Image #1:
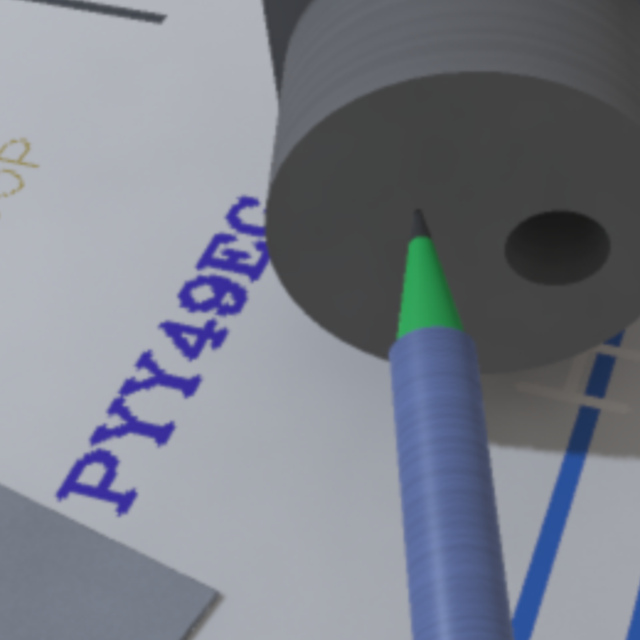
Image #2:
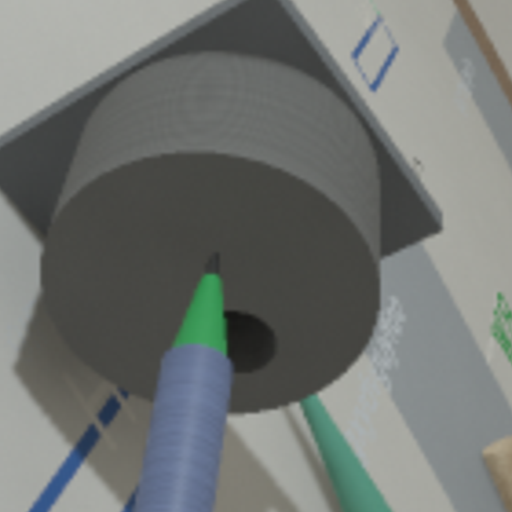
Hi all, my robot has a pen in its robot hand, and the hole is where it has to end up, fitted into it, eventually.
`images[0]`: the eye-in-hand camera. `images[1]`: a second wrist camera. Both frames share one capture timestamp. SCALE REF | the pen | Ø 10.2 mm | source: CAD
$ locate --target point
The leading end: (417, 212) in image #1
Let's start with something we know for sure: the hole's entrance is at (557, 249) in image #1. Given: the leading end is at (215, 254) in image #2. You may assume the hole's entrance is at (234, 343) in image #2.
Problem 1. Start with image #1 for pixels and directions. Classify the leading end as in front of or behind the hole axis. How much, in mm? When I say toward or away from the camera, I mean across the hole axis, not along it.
9 mm in front
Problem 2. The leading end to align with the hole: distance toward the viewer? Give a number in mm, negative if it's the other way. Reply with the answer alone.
-9
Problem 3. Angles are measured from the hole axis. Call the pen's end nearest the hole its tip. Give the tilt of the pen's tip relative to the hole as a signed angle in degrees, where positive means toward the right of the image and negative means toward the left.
-5.2°
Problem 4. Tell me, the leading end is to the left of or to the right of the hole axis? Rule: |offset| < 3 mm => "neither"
Left
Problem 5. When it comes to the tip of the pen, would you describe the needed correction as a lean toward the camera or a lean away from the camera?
Away
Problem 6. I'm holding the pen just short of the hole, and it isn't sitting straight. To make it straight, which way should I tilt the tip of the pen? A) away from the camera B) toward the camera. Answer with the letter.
A
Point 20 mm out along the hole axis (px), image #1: (565, 364)
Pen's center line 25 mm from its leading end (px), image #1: (434, 370)
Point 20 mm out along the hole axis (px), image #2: (222, 431)
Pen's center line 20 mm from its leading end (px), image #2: (199, 354)
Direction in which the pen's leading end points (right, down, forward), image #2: [0.17, -0.74, 0.65]
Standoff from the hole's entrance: 2 mm
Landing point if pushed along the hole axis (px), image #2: (216, 247)
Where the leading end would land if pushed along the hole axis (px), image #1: (418, 202)
